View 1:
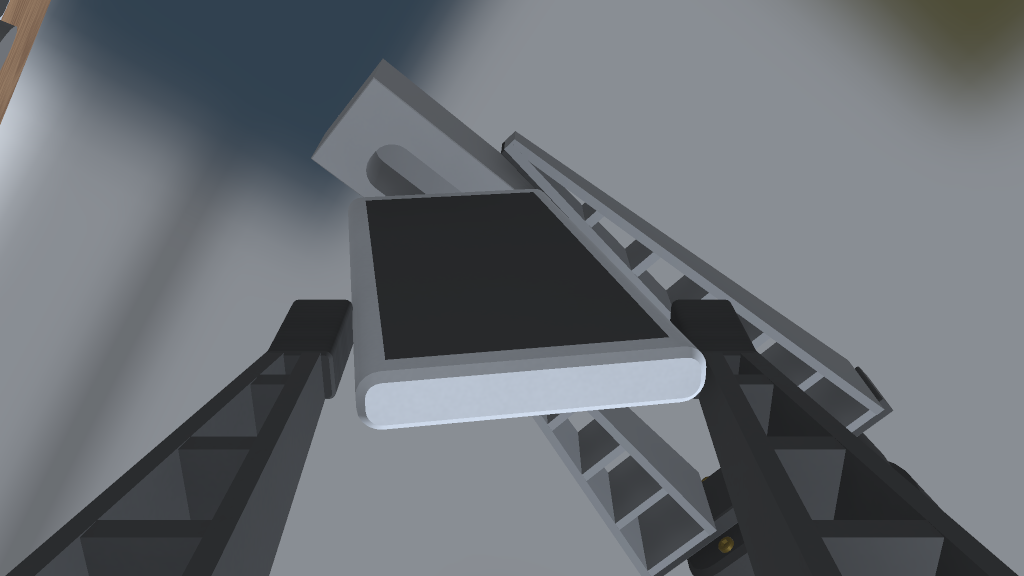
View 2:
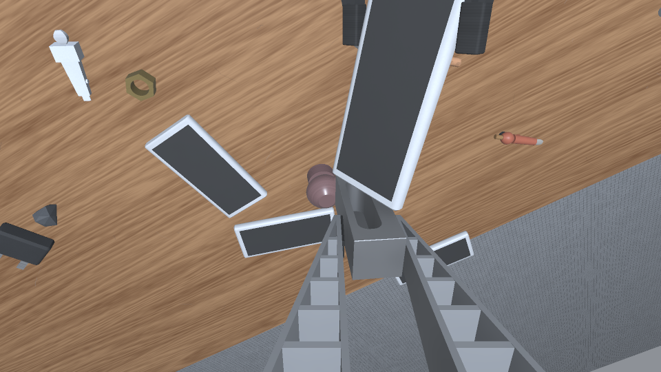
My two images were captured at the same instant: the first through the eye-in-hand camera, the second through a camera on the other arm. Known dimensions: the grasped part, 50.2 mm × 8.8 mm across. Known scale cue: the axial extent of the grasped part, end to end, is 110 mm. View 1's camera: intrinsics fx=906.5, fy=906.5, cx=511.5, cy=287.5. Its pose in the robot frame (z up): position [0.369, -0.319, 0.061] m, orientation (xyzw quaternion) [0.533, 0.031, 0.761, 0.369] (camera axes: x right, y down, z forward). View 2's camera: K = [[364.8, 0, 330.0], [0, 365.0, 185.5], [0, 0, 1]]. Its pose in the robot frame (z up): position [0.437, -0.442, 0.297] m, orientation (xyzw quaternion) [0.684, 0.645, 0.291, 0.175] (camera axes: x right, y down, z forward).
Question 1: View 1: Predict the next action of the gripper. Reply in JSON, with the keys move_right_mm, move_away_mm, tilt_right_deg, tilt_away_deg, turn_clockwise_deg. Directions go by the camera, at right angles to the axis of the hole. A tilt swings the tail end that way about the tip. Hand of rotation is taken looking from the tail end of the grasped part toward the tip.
{"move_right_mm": 2.3, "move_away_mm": 4.7, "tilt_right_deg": -8, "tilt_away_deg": 7, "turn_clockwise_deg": 40}
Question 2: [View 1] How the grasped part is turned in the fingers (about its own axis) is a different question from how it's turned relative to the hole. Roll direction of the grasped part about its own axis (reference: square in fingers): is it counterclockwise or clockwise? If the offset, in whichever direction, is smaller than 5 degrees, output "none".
none
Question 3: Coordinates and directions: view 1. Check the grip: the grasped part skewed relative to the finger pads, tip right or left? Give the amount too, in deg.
Left, 10 degrees
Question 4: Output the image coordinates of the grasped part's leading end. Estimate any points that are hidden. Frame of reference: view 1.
(449, 209)
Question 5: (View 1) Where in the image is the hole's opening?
(457, 219)
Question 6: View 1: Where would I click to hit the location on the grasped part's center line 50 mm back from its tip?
(477, 266)
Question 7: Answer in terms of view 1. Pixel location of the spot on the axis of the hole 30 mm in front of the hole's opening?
(455, 264)
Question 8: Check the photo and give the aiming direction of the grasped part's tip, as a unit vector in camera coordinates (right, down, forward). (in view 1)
[-0.18, -0.31, 0.93]
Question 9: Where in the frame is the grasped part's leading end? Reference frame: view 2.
(365, 189)
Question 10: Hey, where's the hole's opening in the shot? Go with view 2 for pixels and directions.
(361, 202)
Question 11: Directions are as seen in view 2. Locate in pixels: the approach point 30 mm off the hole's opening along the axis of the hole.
(364, 154)
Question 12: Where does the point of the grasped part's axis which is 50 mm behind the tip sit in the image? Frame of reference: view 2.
(387, 107)
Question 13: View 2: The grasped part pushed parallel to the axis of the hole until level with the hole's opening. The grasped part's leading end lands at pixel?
(364, 197)
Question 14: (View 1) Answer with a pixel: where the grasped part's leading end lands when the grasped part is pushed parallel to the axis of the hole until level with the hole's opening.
(449, 202)
